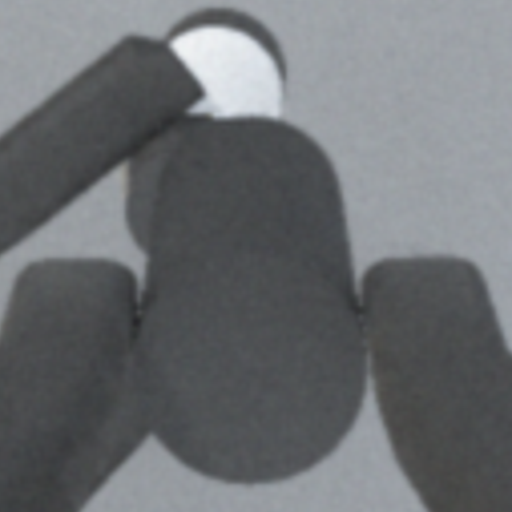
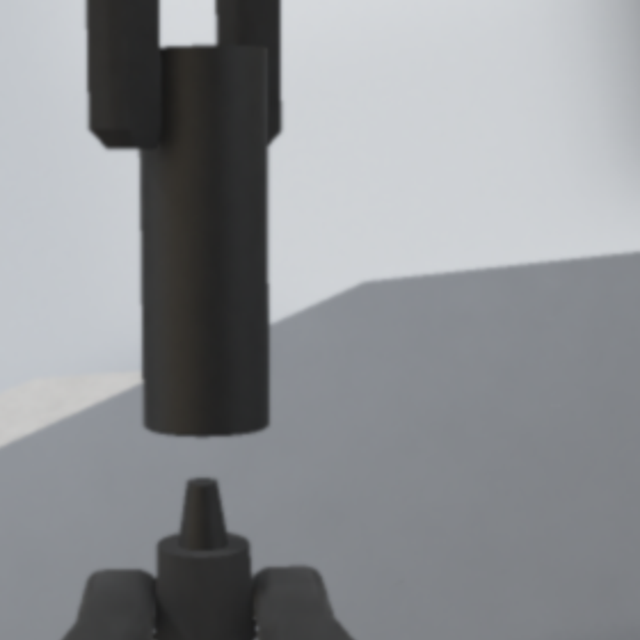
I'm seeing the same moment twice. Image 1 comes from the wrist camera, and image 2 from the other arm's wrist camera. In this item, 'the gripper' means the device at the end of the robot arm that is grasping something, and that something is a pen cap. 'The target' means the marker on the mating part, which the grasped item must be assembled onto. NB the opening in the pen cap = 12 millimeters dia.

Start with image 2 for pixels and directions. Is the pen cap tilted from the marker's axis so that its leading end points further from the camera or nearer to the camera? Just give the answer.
Nearer
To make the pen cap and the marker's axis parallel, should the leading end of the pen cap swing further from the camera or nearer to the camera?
Further
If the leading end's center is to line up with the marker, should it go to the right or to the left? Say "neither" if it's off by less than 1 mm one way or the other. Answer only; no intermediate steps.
neither
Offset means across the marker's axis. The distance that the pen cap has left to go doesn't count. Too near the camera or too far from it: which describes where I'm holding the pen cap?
Too far from it.
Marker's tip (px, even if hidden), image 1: (182, 233)
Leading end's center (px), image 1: (248, 205)
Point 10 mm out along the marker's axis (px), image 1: (173, 270)
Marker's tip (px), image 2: (202, 481)
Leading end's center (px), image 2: (206, 426)
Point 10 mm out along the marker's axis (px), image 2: (200, 389)
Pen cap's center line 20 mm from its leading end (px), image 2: (204, 245)
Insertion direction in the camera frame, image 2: [0.02, 0.99, 0.13]
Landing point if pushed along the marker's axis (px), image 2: (207, 467)
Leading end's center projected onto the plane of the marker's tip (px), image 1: (251, 190)
